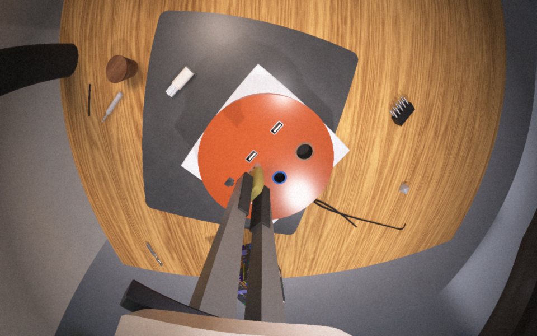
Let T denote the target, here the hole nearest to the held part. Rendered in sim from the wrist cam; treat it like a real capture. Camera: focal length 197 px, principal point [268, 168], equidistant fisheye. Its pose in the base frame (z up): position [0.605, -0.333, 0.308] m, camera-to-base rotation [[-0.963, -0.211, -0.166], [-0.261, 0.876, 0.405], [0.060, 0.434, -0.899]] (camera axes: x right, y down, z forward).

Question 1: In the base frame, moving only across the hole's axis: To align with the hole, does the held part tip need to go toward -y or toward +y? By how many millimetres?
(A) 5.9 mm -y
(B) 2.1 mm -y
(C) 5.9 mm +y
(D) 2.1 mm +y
C

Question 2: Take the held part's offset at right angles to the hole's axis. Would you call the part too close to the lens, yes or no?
Yes

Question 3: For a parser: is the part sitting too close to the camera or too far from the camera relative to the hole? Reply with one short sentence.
It is too close to the camera.

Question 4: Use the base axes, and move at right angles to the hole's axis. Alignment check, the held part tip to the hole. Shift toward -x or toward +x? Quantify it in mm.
+x, 1.9 mm

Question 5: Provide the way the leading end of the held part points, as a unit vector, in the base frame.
[-0.01, -0.02, -1.00]

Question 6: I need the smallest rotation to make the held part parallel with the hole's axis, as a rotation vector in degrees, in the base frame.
[1, 0, 0]

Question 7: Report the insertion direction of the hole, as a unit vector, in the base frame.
[0.00, 0.00, -1.00]

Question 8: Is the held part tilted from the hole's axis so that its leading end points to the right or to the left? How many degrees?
right, 1°

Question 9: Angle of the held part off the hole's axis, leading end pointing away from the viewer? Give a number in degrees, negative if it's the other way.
-1
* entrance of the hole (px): [251, 156]
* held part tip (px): [254, 168]
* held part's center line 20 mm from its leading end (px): [253, 180]
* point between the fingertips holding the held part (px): [253, 185]
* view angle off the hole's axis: 22°
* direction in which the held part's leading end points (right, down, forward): [-0.05, -0.45, 0.89]

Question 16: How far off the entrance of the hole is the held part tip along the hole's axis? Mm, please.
Hard to tell from this far: roughly 21 to 42 mm. A closer look would settle it.
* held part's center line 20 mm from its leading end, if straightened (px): [254, 180]
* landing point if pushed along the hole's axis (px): [254, 151]
